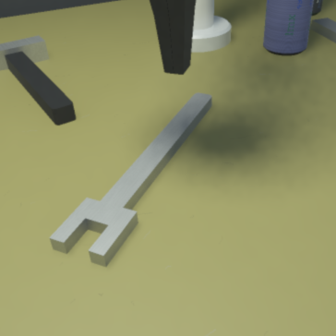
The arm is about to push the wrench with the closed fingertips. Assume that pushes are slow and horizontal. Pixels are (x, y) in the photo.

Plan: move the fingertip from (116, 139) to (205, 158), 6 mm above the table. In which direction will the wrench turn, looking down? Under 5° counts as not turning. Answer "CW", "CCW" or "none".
CW
